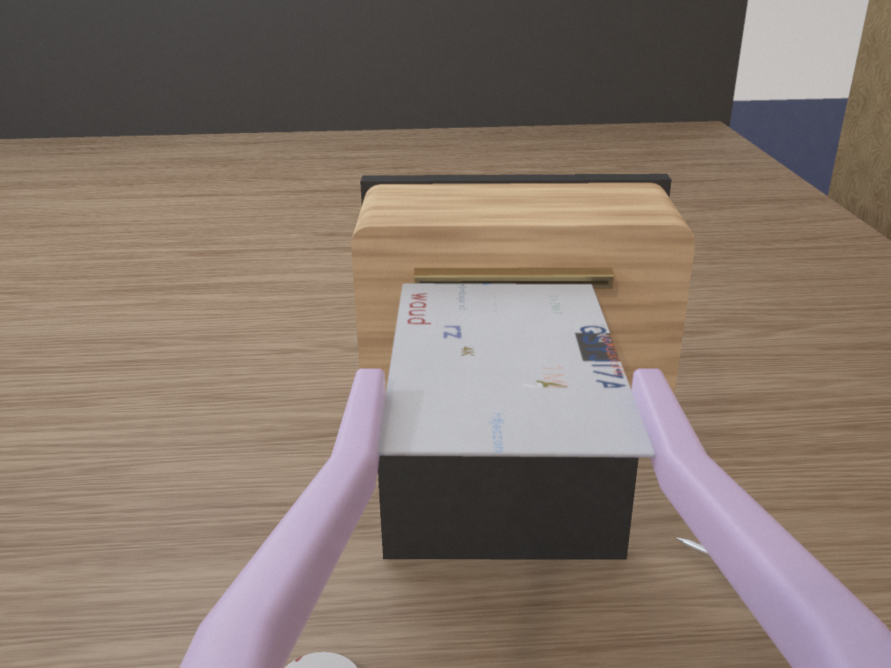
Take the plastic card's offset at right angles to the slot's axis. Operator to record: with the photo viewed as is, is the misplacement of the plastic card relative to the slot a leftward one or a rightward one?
Leftward
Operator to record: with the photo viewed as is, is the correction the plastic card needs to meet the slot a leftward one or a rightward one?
Rightward
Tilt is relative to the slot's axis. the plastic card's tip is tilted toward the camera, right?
no
